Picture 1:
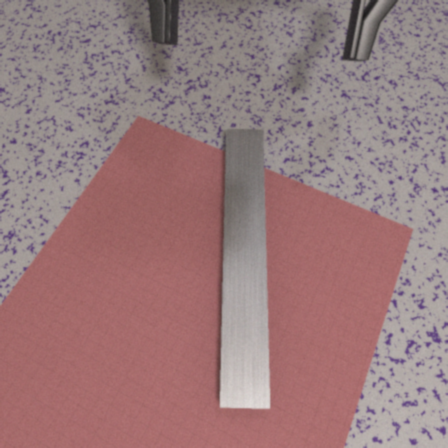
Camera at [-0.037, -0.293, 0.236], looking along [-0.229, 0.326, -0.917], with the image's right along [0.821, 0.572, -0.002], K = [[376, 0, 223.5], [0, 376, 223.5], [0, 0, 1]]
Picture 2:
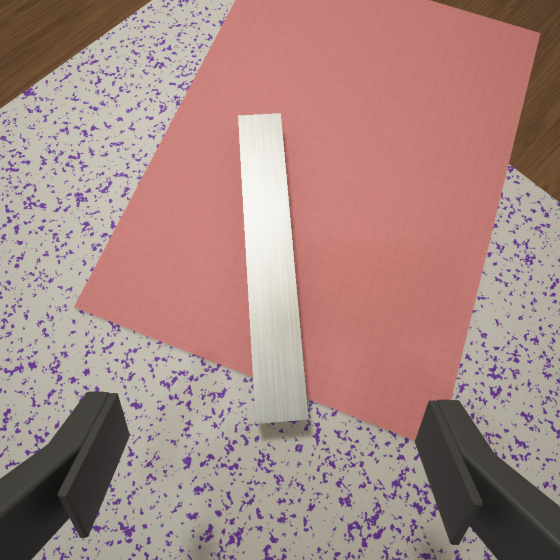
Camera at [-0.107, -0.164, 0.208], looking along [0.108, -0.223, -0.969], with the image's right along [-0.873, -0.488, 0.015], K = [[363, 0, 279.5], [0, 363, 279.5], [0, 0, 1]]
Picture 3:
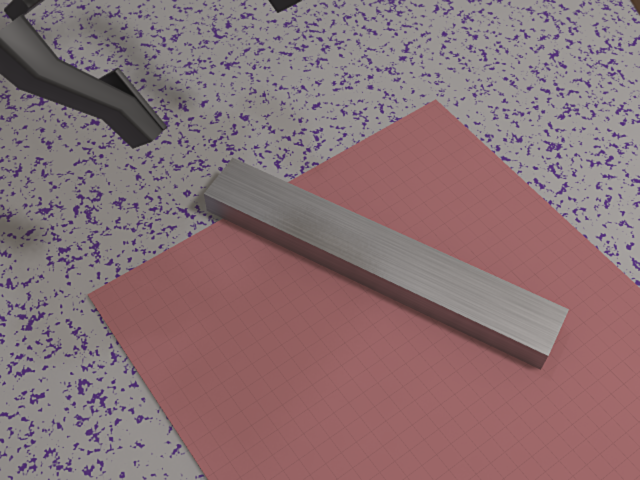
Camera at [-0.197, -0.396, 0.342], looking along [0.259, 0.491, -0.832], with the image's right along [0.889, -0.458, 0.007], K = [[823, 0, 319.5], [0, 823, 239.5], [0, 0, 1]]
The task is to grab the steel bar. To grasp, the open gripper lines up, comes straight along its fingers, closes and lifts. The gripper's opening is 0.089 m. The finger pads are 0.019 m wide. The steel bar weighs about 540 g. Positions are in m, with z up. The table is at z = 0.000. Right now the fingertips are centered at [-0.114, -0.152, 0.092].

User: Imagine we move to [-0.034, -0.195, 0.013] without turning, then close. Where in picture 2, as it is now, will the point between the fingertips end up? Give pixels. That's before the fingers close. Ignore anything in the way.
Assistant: [187, 257]

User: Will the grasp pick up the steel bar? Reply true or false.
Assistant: false
